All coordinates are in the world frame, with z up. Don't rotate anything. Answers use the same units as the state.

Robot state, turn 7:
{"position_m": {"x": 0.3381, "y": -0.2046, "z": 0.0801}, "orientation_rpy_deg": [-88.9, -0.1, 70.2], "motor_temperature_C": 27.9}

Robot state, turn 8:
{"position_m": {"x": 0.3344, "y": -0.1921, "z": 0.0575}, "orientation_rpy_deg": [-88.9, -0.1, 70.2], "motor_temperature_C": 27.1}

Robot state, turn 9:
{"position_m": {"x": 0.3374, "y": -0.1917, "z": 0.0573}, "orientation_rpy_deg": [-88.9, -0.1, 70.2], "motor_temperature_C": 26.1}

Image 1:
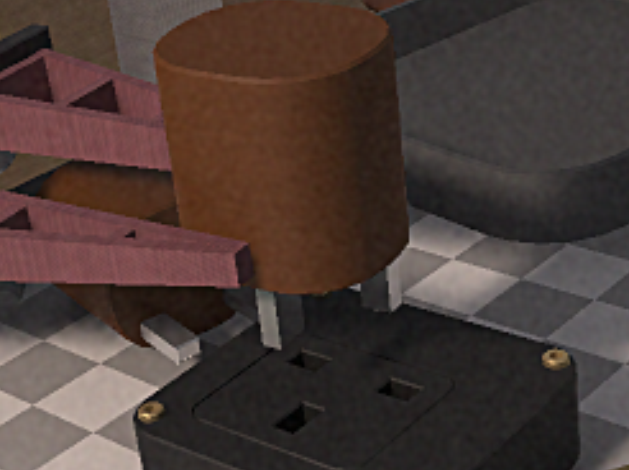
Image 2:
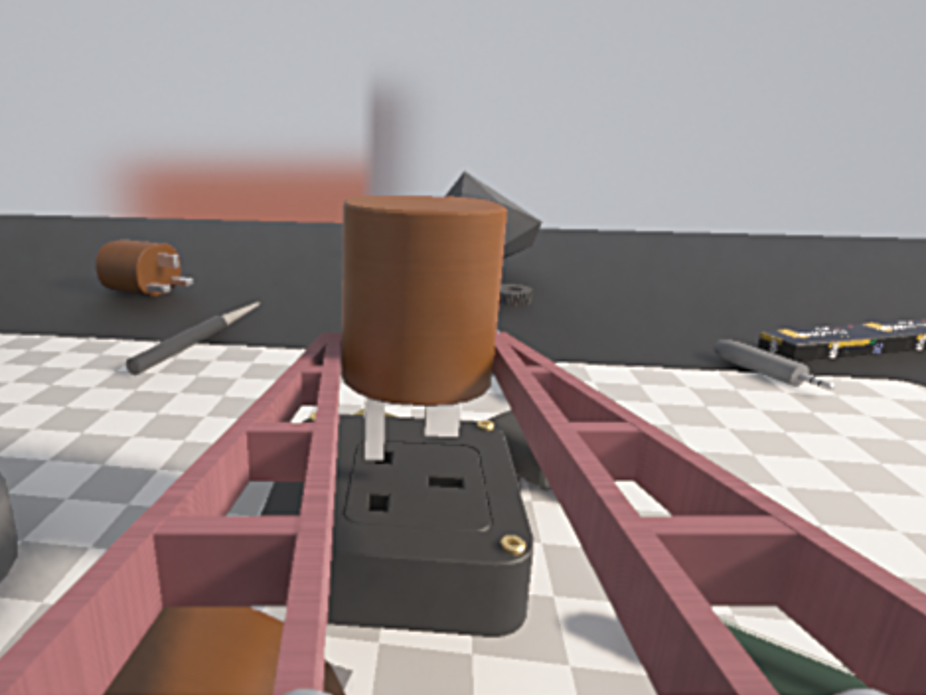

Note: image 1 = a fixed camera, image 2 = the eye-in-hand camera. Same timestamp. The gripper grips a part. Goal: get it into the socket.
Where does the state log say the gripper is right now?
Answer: {"x": 0.3374, "y": -0.1917, "z": 0.0573}
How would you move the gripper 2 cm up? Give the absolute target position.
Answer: {"x": 0.3374, "y": -0.1917, "z": 0.0773}
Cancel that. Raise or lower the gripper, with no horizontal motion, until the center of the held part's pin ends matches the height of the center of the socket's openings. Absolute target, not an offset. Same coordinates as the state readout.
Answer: {"x": 0.3374, "y": -0.1917, "z": 0.0421}
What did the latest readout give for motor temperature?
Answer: 26.1 C
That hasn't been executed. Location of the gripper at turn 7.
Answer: {"x": 0.3381, "y": -0.2046, "z": 0.0801}
